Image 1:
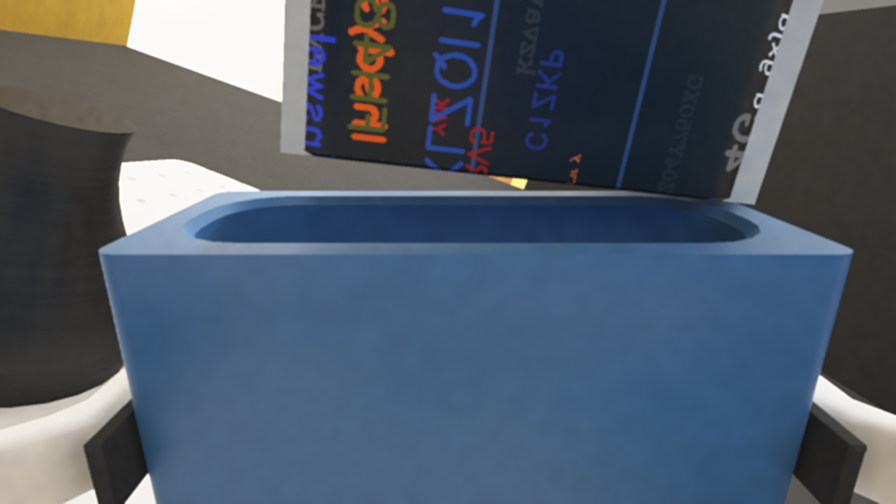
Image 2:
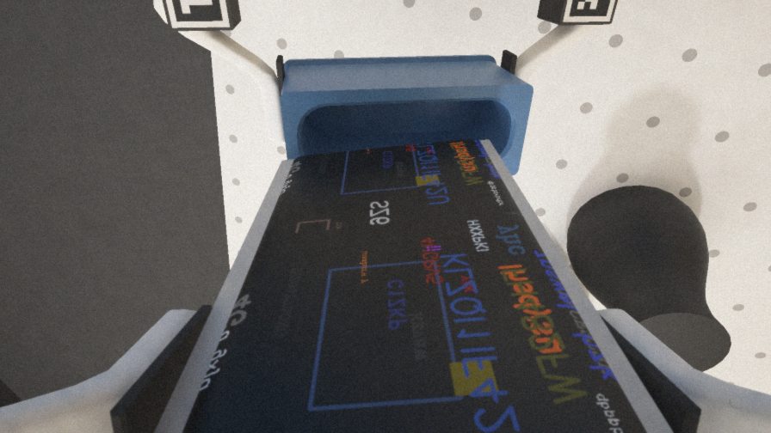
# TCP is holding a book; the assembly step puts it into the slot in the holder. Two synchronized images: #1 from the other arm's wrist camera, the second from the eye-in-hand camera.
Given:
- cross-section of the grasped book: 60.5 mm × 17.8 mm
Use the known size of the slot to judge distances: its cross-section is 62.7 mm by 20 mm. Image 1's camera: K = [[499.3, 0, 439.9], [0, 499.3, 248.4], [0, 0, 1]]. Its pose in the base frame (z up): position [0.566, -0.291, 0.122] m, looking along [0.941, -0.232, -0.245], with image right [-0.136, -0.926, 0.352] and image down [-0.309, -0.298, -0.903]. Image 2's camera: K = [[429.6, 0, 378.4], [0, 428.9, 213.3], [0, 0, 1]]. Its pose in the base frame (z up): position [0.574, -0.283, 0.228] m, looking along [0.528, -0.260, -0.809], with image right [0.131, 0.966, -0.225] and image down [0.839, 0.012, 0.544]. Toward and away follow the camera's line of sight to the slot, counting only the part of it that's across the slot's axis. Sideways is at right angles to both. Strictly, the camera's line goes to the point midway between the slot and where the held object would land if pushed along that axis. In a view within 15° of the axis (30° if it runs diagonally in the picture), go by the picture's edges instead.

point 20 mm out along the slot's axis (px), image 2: [424, 166]
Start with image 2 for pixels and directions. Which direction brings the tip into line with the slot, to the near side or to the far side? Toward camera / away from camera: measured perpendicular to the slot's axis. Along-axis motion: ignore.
near side
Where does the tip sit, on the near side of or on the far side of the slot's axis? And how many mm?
6.3 mm to the far side
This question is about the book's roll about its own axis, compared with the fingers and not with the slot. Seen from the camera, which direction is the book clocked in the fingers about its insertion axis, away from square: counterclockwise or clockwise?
counterclockwise
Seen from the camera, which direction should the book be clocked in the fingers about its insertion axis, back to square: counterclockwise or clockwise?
clockwise
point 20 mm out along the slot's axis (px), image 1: [471, 34]
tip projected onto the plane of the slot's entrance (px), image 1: [512, 198]
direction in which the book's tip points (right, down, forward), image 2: [-0.01, -0.51, 0.86]
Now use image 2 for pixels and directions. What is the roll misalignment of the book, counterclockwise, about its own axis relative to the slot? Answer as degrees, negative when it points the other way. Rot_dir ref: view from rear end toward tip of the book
6
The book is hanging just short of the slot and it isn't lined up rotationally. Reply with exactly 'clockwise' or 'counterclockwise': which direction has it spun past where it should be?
counterclockwise
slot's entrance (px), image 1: [468, 215]
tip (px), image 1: [513, 167]
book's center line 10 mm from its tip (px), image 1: [527, 91]
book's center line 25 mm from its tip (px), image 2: [391, 218]
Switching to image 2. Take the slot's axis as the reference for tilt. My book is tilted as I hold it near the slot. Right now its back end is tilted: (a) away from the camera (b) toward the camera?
b
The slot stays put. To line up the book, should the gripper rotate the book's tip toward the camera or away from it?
Rotate the tip 3° toward the camera.
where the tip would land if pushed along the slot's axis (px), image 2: [386, 168]
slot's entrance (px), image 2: [409, 137]
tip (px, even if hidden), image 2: [388, 174]
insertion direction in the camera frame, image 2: [-0.13, -0.51, 0.85]
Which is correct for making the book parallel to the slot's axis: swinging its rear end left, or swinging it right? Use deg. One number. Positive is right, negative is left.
7
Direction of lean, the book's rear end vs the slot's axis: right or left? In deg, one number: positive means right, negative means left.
-7
